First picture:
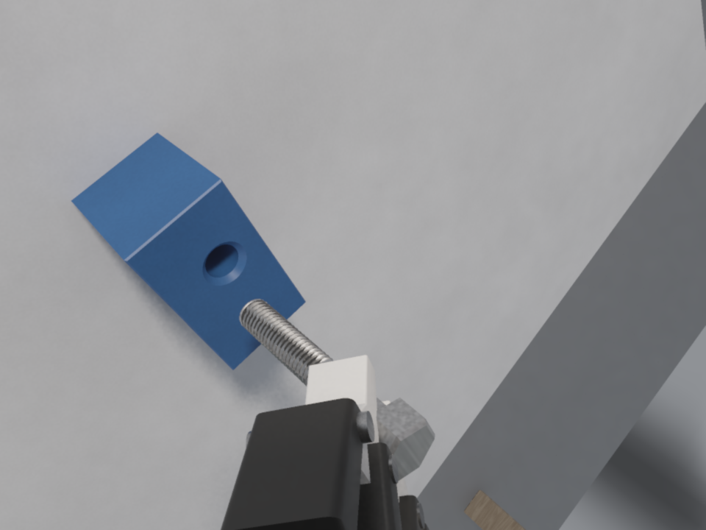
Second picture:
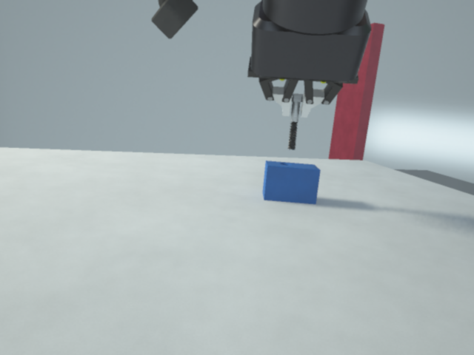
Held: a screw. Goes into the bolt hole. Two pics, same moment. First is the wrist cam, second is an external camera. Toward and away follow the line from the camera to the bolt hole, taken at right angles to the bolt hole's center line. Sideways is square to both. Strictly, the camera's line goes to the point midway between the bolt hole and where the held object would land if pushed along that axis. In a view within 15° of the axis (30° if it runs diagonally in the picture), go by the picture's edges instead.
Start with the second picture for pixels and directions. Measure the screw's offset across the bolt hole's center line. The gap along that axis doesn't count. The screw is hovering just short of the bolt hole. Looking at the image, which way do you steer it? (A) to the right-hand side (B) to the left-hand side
B
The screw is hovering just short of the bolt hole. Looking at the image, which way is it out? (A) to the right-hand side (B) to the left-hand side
A
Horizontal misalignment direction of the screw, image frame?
right
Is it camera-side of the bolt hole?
Yes.
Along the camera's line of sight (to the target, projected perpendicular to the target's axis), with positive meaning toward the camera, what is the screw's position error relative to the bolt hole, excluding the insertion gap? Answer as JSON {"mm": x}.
{"mm": 3.2}
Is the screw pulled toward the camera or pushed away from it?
pulled
